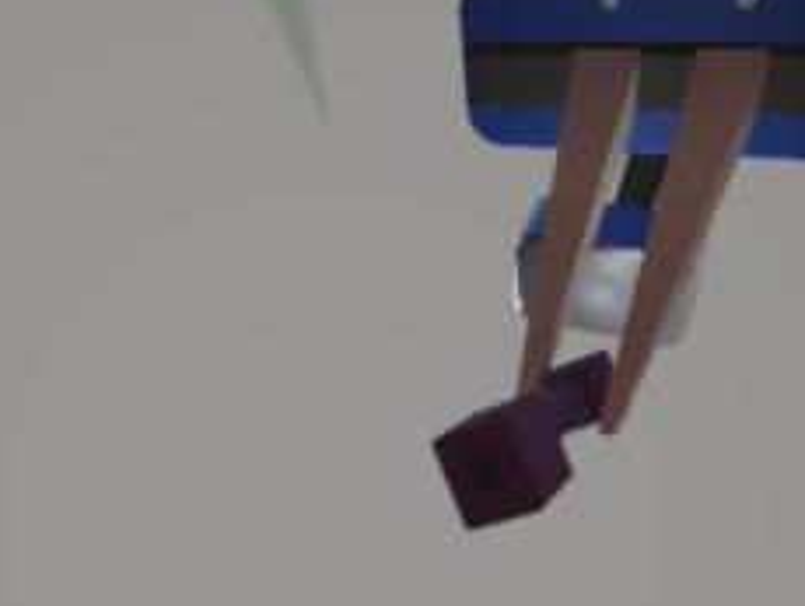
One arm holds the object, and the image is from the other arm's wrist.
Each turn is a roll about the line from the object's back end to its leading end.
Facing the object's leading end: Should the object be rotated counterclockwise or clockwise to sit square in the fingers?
Clockwise

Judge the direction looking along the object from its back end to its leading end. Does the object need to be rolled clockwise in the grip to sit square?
No

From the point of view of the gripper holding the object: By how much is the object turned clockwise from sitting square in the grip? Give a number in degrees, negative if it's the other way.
29
